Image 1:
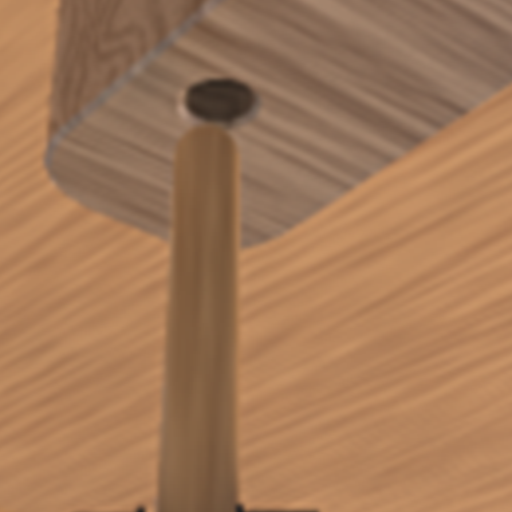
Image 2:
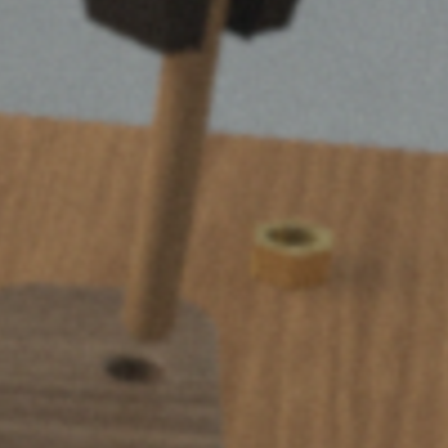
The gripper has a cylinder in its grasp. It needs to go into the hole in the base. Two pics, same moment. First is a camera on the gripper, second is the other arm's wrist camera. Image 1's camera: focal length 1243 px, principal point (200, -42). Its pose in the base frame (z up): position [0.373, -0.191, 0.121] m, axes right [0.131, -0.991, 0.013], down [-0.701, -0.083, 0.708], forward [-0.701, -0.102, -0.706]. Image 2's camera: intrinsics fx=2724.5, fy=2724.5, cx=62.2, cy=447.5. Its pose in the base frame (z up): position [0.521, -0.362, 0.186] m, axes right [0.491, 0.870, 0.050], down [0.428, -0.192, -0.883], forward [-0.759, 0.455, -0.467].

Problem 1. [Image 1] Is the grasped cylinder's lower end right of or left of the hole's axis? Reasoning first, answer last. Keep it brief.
Tip at (207, 132), hole at (219, 105)
Gap along the axis ≈ 3.3 mm
Pushed straight in, it lands at (206, 105)
Its miss has a component of 12.2 px left
Scale that way ≈ 10.16 px/mm
Offset = 12.2 / 10.16 = 1.2 mm
Answer: Left
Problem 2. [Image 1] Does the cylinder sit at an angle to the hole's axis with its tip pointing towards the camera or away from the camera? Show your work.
If it were straight, the cylinder would be seen about 53° from end-on
It's seen about 49° from end-on
Its back end leans 53 - 49 = 4° towards the camera, so its tip points away from the camera
Answer: Away
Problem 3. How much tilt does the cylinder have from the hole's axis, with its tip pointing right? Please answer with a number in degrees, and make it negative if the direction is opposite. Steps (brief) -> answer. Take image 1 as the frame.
Tip at (207, 132)
30 mm back along its center line: (200, 423)
If it were straight, that would be at (213, 437)
The difference has a component of 13.1 px left
At about 12.67 px/mm, that's 13.1 / 12.67 = 1.0 mm
Its back end leans asin(1.0 / 30) = 2° that way, so its tip points right
Answer: 2
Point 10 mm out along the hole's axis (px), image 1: (221, 190)
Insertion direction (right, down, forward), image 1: [-0.01, -0.71, 0.71]
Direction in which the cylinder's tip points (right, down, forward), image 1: [0.02, -0.65, 0.76]
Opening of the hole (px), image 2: (136, 367)
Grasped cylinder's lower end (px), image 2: (146, 339)
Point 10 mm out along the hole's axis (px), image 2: (141, 290)
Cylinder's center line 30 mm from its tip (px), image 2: (183, 104)
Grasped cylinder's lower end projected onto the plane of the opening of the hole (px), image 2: (144, 365)
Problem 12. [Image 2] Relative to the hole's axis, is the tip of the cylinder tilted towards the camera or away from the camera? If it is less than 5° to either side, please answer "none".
none
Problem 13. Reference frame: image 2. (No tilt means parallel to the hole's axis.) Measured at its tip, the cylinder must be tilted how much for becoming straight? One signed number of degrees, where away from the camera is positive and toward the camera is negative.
-2°
